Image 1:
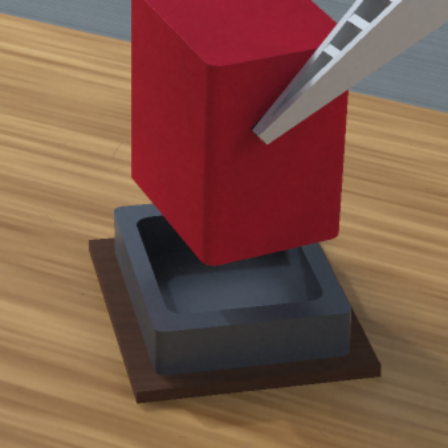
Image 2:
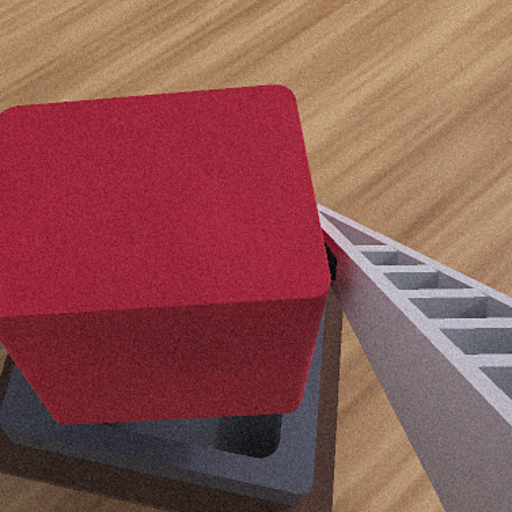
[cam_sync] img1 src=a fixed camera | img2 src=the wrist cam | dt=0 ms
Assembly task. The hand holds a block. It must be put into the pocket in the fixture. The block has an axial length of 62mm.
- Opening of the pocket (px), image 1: [227, 257]
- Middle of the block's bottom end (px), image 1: [233, 204]
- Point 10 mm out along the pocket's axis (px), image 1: [227, 227]
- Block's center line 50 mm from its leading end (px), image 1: [238, 50]
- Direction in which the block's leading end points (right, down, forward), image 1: [-0.04, 0.81, 0.59]
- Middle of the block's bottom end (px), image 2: [170, 326]
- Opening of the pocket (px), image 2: [170, 344]
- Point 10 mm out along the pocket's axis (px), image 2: [170, 330]
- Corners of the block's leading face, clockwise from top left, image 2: [57, 252], [277, 237], [304, 412], [49, 425]
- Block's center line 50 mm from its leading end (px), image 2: [152, 225]
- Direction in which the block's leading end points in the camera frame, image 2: [0.11, 0.60, 0.80]
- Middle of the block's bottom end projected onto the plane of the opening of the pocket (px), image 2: [170, 351]
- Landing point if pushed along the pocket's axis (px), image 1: [232, 256]

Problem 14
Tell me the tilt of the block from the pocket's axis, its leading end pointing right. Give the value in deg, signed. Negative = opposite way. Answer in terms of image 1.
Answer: -1.4

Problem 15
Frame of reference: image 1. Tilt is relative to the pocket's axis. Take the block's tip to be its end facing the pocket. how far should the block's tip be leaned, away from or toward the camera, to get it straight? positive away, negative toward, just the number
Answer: -3.4°

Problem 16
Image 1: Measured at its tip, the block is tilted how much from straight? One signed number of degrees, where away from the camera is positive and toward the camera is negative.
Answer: +3.4°

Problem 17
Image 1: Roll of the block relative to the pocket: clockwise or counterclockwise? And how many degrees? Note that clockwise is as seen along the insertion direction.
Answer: Counterclockwise, 13.5°

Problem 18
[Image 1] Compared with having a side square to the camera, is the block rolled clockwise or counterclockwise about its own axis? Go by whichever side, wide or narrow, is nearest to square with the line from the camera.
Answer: Counterclockwise
